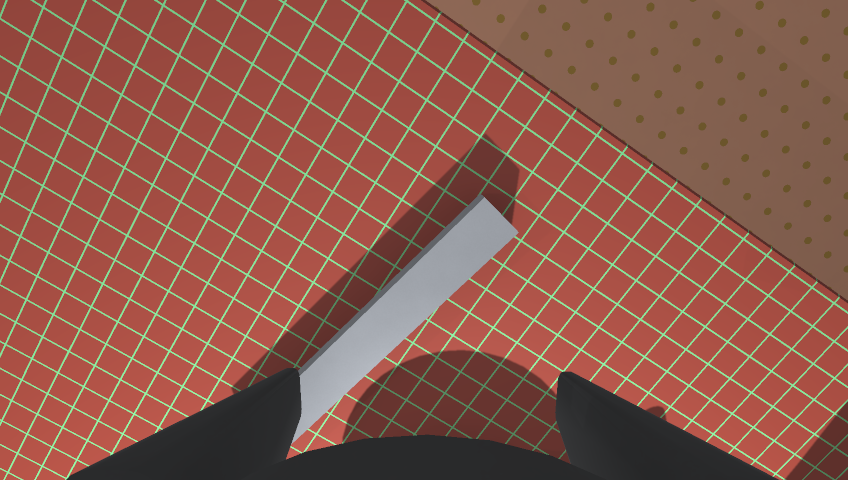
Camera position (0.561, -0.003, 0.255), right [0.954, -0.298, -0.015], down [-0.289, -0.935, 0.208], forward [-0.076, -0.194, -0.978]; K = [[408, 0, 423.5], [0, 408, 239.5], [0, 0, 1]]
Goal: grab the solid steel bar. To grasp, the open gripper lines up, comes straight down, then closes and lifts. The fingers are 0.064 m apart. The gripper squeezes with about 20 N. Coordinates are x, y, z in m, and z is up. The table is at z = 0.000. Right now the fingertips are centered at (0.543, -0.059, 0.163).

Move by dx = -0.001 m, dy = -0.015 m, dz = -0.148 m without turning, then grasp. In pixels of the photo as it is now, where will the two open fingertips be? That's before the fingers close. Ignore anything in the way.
(381, 275) and (486, 276)

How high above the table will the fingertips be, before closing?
0.015 m

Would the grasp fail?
Yes

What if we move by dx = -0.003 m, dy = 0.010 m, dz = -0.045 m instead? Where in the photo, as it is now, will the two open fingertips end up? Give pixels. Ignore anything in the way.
(321, 298) and (501, 300)

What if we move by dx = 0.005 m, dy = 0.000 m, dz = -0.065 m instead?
(362, 296) and (520, 298)

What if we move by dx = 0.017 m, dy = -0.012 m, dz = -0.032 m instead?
(390, 355) and (585, 357)

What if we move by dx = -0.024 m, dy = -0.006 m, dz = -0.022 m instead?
(257, 389) and (463, 392)
